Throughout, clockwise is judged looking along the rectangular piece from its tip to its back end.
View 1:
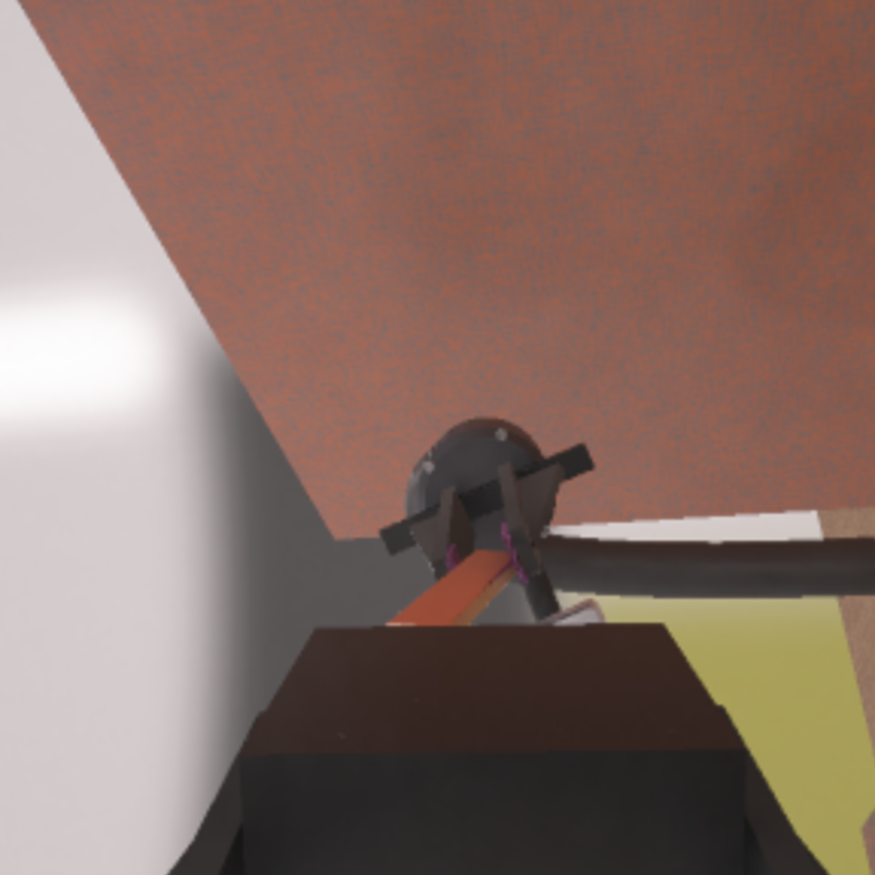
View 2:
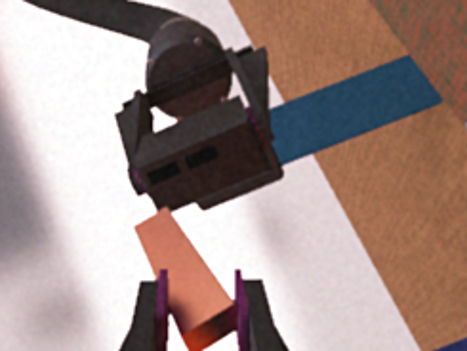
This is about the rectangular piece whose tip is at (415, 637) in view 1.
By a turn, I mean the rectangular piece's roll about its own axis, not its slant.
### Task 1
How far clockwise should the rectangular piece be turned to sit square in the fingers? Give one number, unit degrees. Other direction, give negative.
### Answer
-25
